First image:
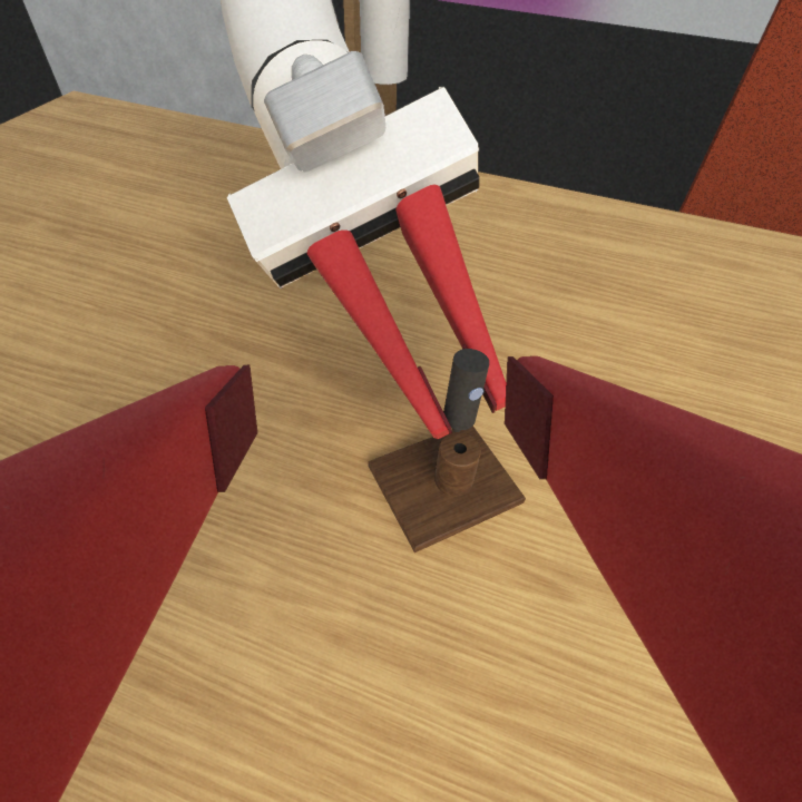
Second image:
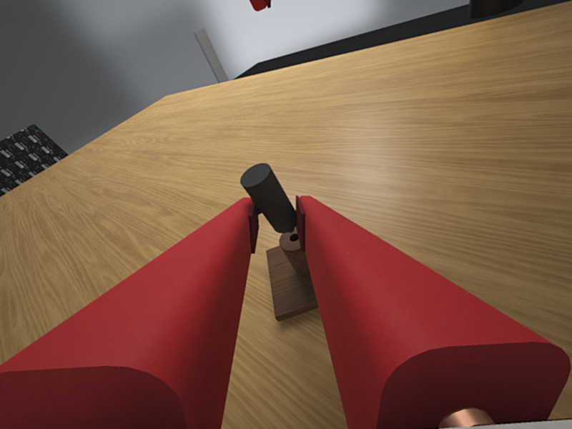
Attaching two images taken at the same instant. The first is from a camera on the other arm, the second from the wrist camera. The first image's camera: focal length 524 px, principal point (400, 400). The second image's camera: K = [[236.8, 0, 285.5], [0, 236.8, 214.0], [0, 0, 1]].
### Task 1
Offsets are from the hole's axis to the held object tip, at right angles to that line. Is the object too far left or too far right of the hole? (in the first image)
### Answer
left
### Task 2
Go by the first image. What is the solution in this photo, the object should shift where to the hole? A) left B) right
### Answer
B
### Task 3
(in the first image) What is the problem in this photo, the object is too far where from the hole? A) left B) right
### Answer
A
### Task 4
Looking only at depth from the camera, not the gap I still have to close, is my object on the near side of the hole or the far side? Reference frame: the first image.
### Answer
It's on the far side.
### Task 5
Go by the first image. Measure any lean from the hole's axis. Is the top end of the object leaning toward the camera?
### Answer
No
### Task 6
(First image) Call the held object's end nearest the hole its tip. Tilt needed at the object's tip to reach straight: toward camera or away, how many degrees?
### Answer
Away, 5°
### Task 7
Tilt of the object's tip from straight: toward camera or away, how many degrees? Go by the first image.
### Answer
Toward, 5°
